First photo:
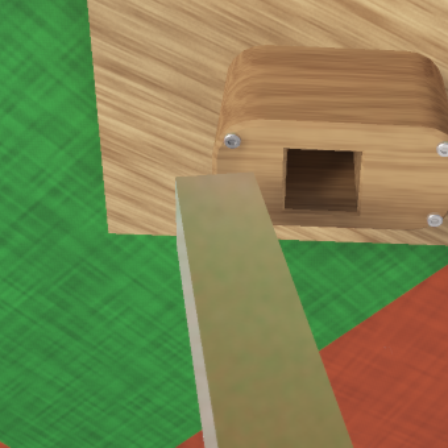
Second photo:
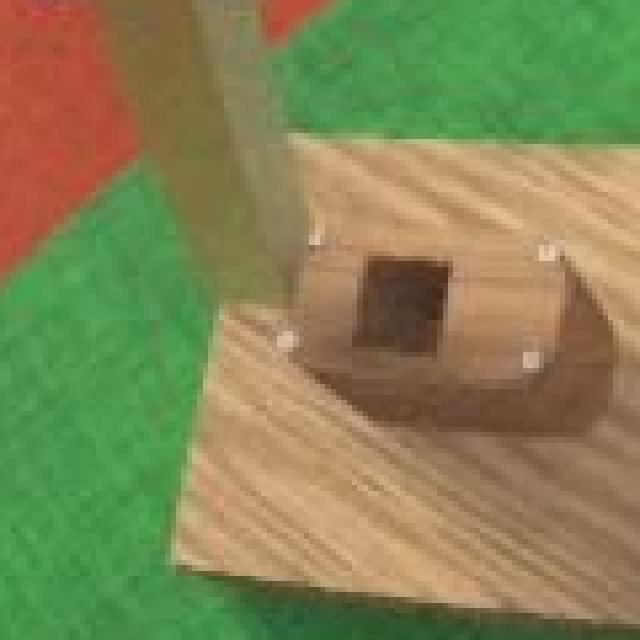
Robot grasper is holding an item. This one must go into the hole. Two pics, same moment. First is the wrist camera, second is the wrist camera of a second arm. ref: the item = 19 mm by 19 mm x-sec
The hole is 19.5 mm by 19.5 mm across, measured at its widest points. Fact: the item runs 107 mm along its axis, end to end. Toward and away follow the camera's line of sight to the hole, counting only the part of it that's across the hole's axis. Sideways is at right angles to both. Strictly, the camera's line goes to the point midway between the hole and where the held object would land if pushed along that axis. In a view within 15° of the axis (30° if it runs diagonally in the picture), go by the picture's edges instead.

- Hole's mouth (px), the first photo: [322, 182]
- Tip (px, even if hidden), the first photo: [214, 208]
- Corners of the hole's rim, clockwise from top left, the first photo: [286, 150], [362, 153], [357, 213], [284, 210]
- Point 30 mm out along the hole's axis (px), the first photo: [323, 259]
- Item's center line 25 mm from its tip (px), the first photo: [226, 258]
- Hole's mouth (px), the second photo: [400, 303]
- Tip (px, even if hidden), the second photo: [260, 266]
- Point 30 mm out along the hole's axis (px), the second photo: [345, 249]
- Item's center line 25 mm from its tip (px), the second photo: [236, 197]
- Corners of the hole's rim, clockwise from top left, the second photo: [366, 257], [452, 262], [435, 352], [349, 345]
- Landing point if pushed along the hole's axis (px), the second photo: [287, 290]
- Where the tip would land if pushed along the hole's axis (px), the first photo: [220, 175]
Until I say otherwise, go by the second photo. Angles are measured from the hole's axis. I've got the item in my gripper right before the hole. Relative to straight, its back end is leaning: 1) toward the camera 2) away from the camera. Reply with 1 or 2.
1
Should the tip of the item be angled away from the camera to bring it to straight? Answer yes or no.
no
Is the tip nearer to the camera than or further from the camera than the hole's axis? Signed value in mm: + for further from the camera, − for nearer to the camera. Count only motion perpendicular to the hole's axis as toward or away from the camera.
22.9
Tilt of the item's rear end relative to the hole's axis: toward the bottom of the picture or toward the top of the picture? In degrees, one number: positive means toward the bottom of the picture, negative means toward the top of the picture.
-16
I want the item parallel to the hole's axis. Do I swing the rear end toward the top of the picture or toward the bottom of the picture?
Down
